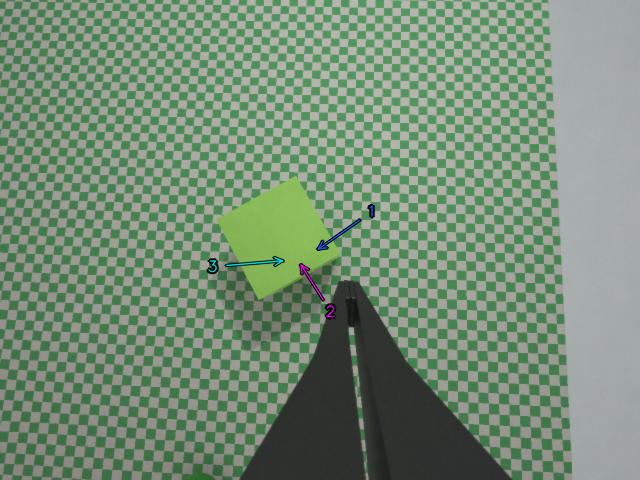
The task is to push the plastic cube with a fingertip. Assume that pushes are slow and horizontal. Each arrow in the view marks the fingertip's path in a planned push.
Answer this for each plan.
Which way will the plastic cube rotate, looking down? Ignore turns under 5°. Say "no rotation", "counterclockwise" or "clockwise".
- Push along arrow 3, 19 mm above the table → counterclockwise
